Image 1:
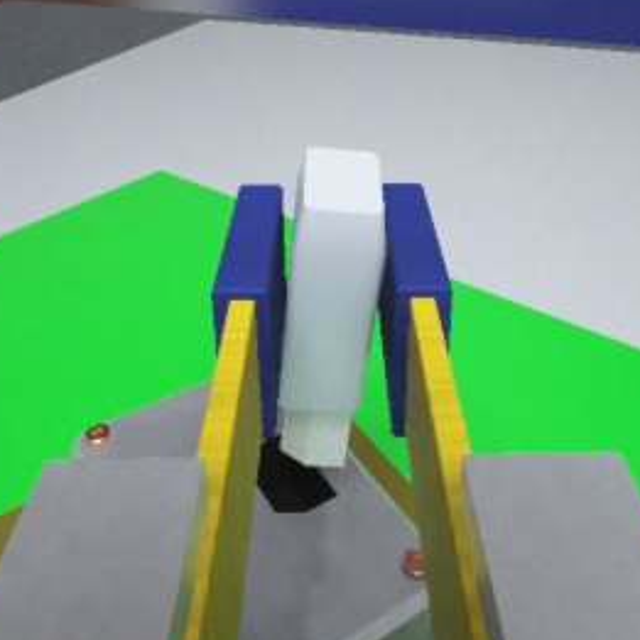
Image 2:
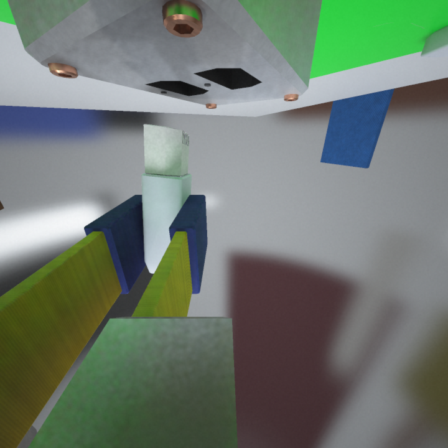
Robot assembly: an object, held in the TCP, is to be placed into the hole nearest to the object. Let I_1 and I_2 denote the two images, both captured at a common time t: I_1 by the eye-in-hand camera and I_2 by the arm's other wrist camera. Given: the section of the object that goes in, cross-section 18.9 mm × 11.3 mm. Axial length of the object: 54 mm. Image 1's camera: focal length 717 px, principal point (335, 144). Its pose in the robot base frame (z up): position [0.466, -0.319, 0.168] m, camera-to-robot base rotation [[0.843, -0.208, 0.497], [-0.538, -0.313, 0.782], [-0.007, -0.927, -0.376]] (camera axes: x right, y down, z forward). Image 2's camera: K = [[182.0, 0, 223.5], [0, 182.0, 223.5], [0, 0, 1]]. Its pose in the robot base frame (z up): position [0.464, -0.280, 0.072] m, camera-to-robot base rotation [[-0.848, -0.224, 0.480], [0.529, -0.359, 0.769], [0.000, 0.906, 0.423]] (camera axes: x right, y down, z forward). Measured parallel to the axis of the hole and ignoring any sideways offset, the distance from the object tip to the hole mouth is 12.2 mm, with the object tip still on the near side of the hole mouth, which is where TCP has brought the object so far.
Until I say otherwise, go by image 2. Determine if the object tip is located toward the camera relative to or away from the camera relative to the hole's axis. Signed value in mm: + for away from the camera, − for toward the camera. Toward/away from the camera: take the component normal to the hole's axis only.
1.7
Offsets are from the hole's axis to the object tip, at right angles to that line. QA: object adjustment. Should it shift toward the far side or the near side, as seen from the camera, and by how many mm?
Near side, 1.7 mm
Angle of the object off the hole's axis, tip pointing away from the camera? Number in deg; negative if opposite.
5
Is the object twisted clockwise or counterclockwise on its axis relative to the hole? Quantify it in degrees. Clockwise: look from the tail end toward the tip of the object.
clockwise, 32°
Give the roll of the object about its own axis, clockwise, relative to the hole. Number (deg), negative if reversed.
32
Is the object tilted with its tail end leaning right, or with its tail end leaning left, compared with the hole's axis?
left
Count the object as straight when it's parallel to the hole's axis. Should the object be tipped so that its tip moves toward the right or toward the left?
Its tip should move toward the left.
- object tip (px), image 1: (312, 422)
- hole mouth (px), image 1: (285, 474)
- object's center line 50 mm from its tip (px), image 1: (340, 199)
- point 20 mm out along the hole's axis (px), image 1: (281, 392)
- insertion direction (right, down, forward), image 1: [0.01, 0.93, 0.38]
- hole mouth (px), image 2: (182, 88)
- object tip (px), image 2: (170, 130)
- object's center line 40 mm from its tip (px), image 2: (169, 234)
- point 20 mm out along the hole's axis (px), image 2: (187, 154)
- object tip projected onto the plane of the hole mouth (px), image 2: (165, 89)
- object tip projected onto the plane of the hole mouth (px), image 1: (313, 471)
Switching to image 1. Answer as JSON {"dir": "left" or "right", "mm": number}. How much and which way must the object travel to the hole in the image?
{"dir": "left", "mm": 5.5}
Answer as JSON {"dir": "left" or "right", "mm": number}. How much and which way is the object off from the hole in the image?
{"dir": "right", "mm": 5.5}
